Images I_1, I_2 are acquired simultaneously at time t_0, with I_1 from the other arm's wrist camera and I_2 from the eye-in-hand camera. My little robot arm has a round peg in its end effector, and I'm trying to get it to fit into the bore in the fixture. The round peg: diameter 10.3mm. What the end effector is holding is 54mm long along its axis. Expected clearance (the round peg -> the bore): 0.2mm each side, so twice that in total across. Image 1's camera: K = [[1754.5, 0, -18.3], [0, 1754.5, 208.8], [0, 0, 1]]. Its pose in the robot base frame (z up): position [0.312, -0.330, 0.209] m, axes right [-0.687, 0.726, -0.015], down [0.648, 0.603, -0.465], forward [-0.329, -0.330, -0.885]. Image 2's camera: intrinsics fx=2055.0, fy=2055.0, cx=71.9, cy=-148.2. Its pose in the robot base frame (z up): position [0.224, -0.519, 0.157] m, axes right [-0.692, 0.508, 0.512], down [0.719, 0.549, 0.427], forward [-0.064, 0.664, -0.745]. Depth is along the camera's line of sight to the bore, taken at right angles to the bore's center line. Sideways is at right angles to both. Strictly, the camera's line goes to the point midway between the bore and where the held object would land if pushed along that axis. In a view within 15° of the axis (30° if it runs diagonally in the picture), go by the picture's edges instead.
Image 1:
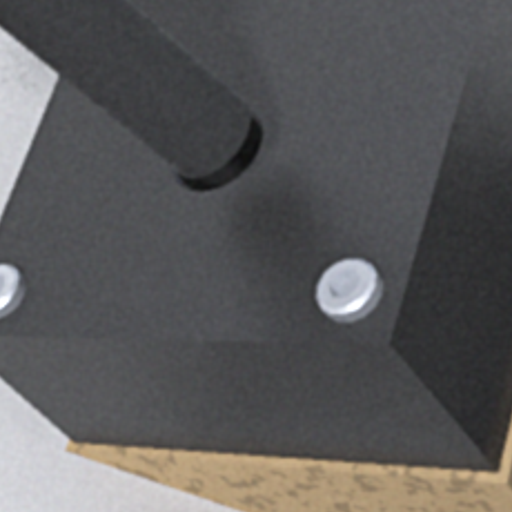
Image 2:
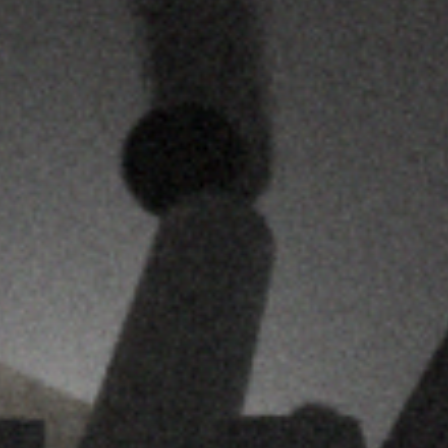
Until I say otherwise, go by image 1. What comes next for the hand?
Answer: Swing the round peg's rear end 8° right and 4° towards the camera, pivoting on its tip. Shift the round peg 0.0056 m away from the camera. Then push it straight in.
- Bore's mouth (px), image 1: (217, 149)
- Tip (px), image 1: (211, 136)
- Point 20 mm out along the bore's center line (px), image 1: (123, 39)
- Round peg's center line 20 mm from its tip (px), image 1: (88, 32)
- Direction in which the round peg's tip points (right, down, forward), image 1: [0.69, 0.50, 0.53]
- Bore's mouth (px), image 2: (184, 162)
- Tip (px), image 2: (215, 247)
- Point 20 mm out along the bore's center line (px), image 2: (191, 253)
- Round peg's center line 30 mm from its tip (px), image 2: (169, 408)
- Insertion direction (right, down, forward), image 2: [0.03, -0.21, 0.98]
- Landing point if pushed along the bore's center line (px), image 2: (212, 216)
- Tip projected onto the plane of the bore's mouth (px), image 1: (242, 172)

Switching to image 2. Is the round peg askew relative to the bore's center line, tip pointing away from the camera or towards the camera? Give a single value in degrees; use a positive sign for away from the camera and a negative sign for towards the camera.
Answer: 1
